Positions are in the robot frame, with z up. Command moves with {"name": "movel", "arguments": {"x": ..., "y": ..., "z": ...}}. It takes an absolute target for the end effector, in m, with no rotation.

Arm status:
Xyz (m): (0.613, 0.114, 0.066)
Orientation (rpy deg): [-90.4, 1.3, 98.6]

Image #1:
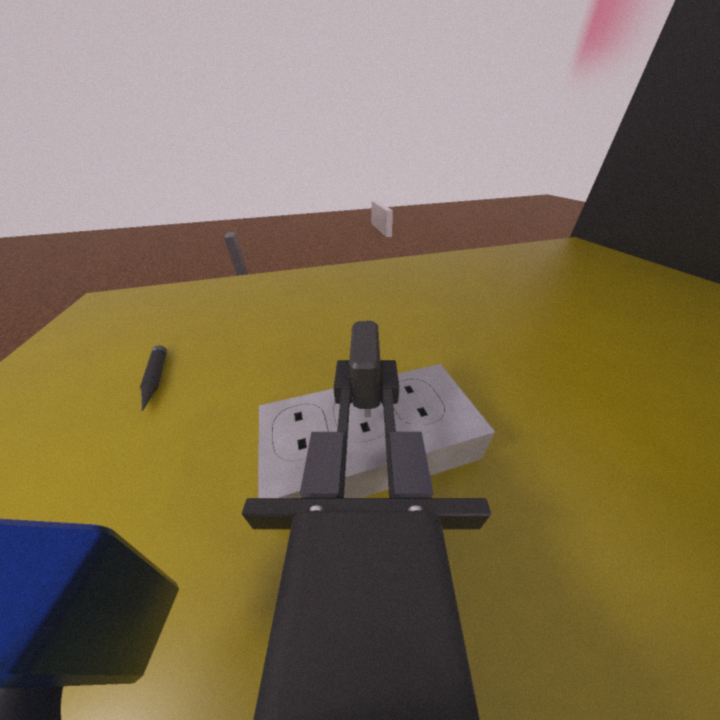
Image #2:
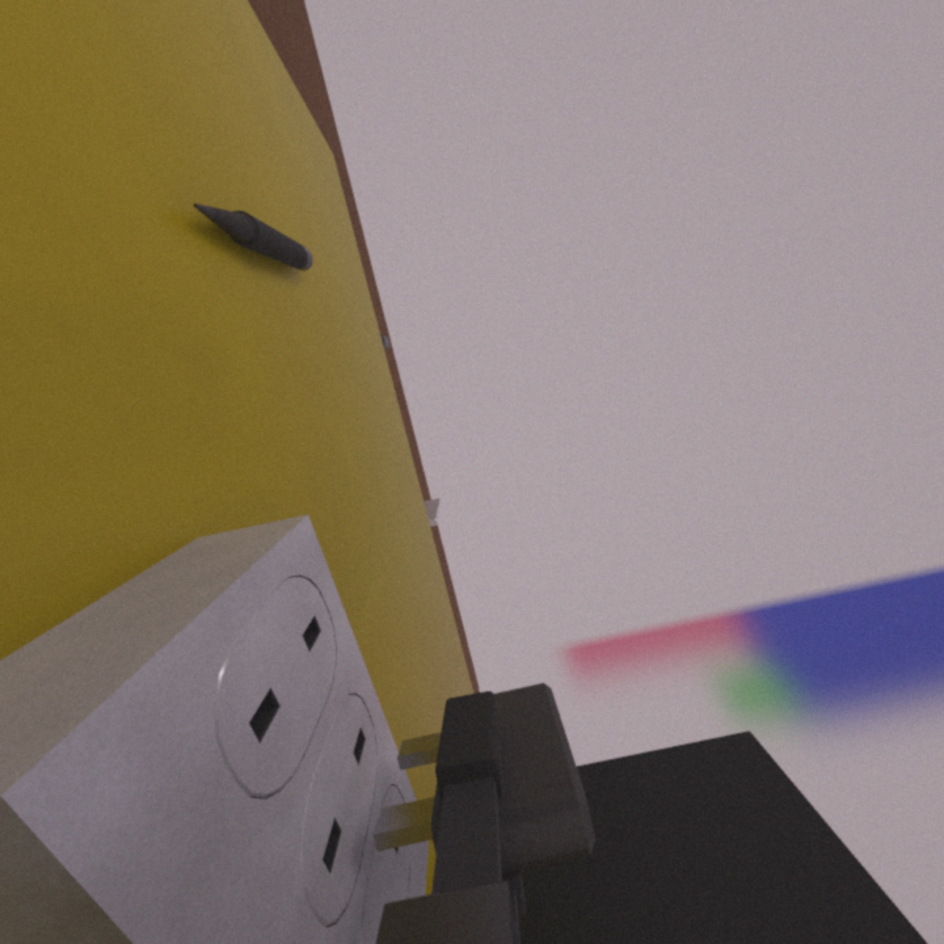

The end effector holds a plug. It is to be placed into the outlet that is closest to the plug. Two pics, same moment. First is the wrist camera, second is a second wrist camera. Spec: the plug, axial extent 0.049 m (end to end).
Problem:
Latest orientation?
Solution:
[-90.4, 1.3, 98.6]
